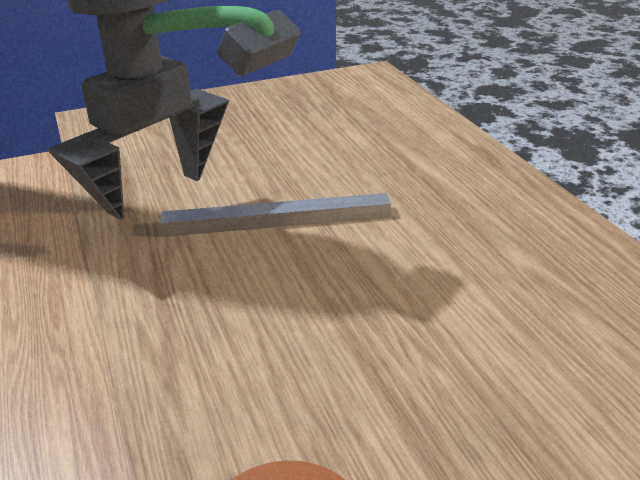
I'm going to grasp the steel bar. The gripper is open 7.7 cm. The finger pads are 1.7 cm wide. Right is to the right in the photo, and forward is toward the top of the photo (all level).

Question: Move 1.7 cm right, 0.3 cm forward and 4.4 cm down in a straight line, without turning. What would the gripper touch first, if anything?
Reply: The table
